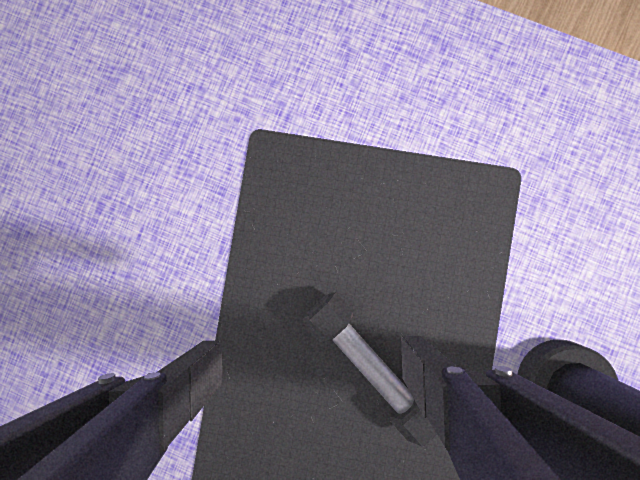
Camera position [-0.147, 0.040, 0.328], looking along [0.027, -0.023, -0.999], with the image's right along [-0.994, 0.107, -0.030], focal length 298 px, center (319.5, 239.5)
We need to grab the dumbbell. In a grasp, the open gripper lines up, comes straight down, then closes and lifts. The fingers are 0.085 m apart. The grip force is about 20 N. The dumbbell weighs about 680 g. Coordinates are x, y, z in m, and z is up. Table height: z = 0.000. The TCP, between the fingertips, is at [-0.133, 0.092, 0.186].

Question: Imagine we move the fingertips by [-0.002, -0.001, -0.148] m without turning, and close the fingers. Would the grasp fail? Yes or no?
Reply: Yes
